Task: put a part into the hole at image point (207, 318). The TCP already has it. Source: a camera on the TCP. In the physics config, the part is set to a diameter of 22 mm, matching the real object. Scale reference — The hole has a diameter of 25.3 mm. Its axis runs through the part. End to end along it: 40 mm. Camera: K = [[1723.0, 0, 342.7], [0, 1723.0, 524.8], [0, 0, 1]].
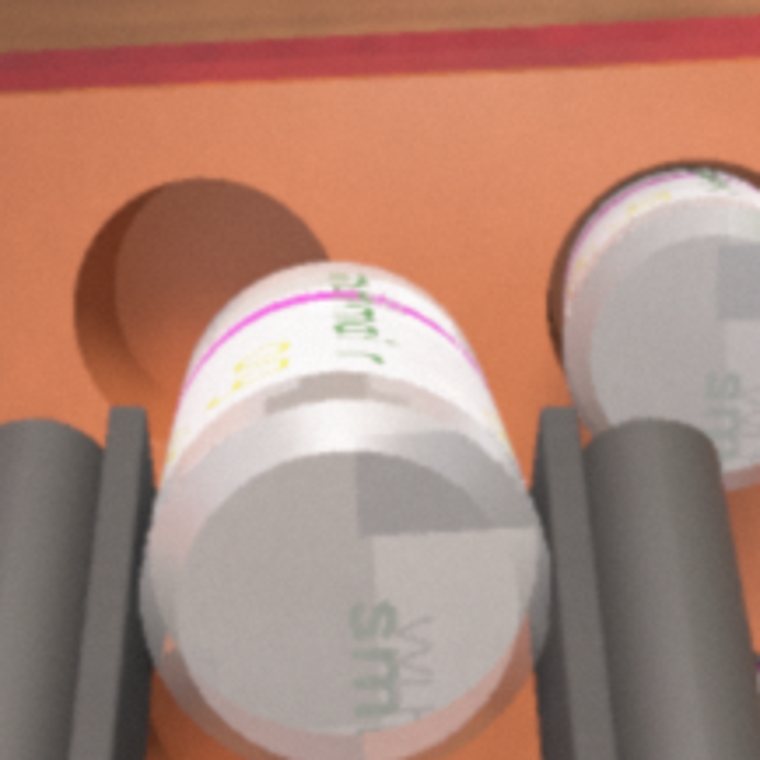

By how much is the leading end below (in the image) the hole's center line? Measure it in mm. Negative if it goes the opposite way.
1.3

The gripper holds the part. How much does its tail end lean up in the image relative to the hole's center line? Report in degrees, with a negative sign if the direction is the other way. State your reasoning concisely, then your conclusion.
Leading end at x=333, y=404
30 mm back along its center line: x=343, y=546
If it were straight, that would be at x=264, y=513
The difference has a component of 32.3 px down in the image
At about 16.68 px/mm, that's 32.3 / 16.68 = 1.9 mm
Its tail end leans asin(1.9 / 30) = 4° that way, so its leading end points up in the image
Final answer: -4

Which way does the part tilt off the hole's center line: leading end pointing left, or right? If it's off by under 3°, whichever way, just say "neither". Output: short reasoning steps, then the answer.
Leading end at x=333, y=404
30 mm back along its center line: x=343, y=546
If it were straight, that would be at x=264, y=513
The difference has a component of 77.6 px right
At about 17.2 px/mm, that's 77.6 / 17.2 = 4.5 mm
Its tail end leans asin(4.5 / 30) = 9° that way, so its leading end points left
Final answer: left
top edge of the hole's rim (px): x=204, y=177
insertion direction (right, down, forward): [0.13, -0.28, 0.95]
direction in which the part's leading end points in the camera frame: [-0.02, -0.34, 0.94]

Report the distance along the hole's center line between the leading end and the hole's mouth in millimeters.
Can't tell exactly from nearly end-on: probably 27 to 43 mm. A side view would settle it.
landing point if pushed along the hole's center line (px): x=376, y=335
